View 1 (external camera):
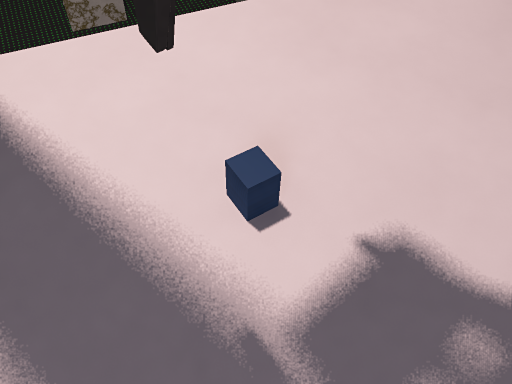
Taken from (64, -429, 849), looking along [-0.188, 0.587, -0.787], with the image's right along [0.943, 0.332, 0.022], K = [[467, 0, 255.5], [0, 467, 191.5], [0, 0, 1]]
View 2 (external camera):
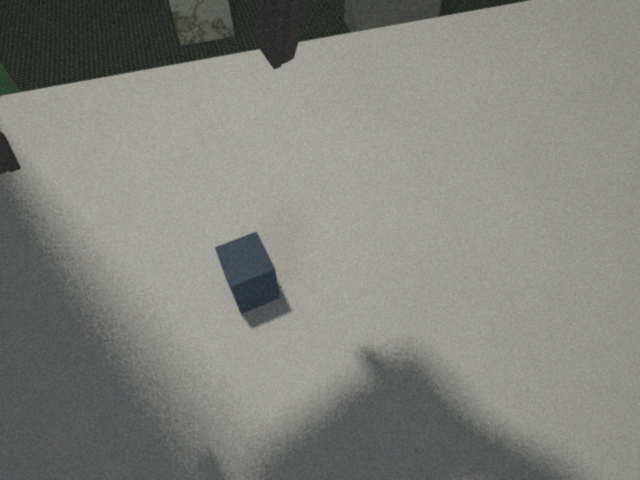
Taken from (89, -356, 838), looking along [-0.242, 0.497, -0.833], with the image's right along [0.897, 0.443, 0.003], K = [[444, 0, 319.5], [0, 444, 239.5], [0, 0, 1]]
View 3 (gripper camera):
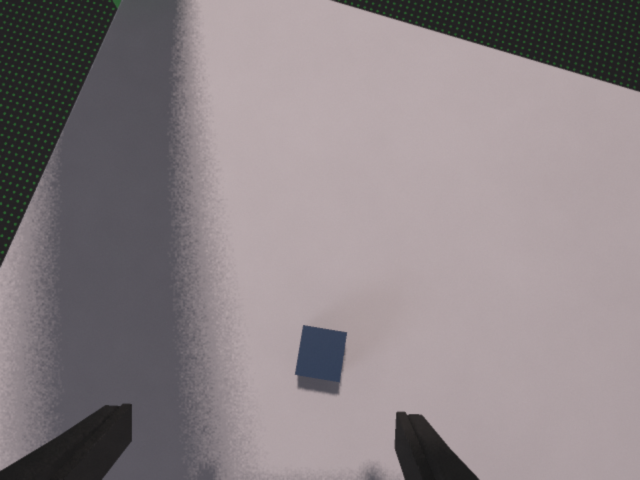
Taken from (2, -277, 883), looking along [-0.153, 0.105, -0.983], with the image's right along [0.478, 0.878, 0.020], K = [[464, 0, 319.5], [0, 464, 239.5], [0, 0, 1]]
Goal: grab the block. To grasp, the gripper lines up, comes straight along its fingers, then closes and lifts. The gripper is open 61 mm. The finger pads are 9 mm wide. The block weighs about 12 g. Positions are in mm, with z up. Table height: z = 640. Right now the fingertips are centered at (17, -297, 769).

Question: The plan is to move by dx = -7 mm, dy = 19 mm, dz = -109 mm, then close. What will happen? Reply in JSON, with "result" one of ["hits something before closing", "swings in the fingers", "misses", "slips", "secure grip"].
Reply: {"result": "secure grip"}

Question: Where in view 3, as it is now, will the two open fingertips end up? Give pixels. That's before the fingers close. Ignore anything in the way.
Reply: (252, 340) and (381, 344)

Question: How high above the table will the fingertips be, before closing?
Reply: 20 mm

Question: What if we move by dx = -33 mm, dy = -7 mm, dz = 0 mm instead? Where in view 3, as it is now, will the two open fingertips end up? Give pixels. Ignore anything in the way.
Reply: (51, 310) and (304, 318)

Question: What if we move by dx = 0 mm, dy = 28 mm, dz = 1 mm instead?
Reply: (240, 362) and (497, 370)

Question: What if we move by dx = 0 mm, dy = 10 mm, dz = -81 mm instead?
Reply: (230, 369) and (379, 374)

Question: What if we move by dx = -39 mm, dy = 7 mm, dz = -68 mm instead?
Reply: (173, 286) and (330, 291)
